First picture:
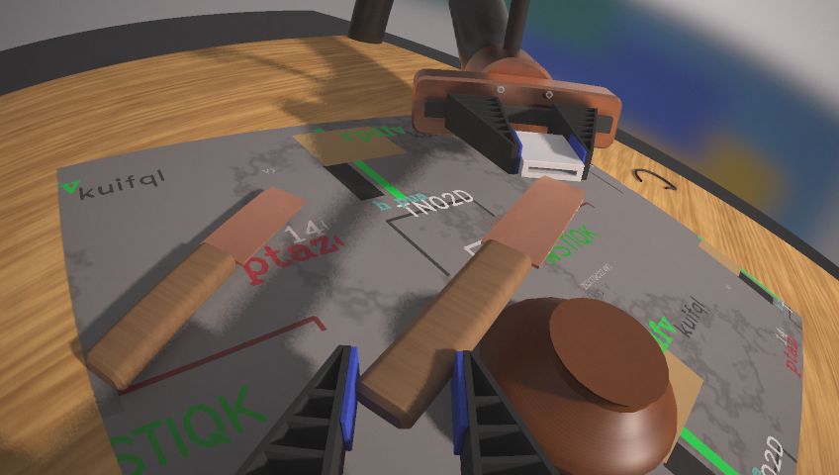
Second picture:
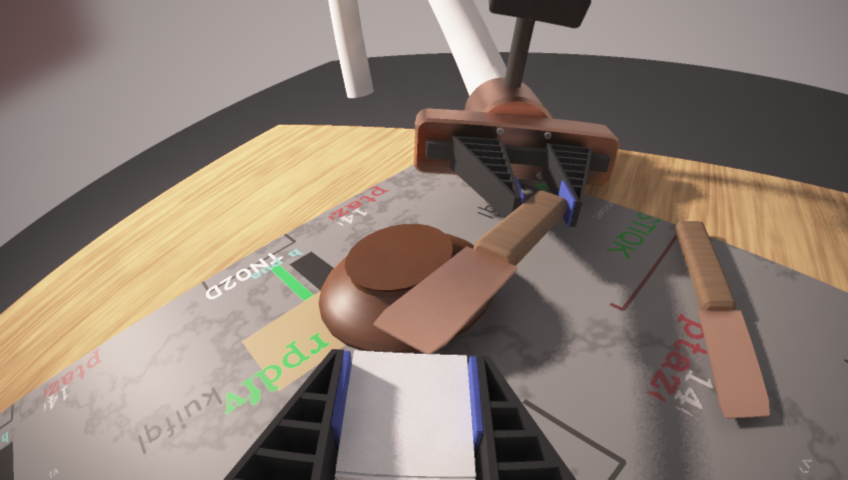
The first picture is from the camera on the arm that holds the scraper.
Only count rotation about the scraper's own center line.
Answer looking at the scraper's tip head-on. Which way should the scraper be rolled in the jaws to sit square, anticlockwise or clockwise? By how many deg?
anticlockwise, 1.6°
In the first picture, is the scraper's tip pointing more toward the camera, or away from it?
away
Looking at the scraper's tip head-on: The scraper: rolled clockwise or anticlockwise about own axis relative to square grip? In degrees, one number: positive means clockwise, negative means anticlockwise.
1.6
